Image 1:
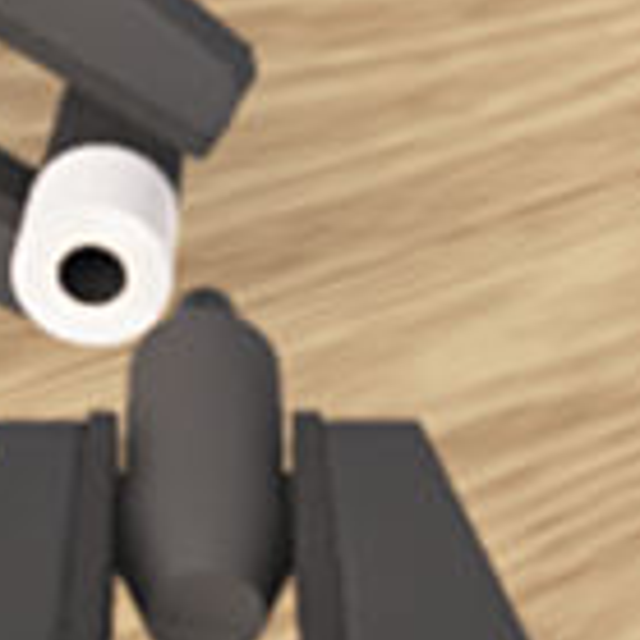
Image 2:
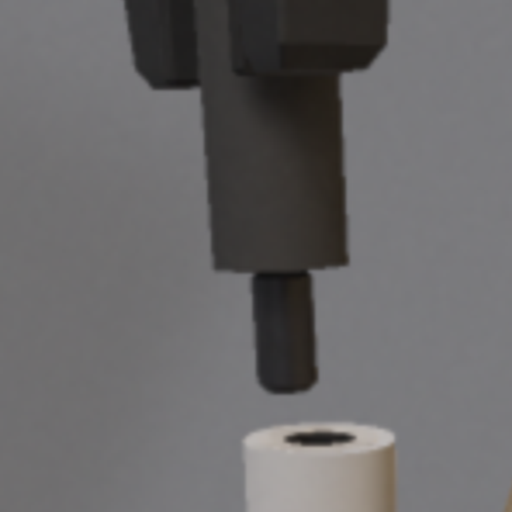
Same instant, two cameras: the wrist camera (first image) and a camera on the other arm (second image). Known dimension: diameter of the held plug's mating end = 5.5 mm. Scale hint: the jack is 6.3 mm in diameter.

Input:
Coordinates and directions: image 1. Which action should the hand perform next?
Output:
Swing the held plug's tail end 2° left, pivoting on its tip. Move the held plug 10 mm left and 1 mm towards the camera. Then guide it straight in.
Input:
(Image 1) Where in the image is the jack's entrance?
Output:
[92, 275]
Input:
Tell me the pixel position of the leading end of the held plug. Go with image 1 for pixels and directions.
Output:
[204, 311]
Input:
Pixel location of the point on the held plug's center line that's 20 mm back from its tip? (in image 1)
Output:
[205, 435]
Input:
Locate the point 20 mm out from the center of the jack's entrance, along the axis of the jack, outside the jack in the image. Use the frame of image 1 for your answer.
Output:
[68, 396]
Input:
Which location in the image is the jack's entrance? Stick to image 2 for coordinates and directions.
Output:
[319, 438]
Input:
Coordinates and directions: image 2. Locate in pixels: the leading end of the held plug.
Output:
[288, 390]
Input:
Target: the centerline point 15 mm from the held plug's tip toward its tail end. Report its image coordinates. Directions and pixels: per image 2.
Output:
[278, 220]
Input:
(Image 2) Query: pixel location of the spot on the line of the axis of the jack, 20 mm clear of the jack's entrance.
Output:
[312, 197]
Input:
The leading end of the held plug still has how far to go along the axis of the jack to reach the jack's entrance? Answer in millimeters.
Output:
3 mm
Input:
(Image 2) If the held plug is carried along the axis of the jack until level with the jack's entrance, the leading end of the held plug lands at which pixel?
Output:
[289, 418]
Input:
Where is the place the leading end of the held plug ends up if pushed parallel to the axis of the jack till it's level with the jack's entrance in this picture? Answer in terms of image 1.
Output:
[205, 297]
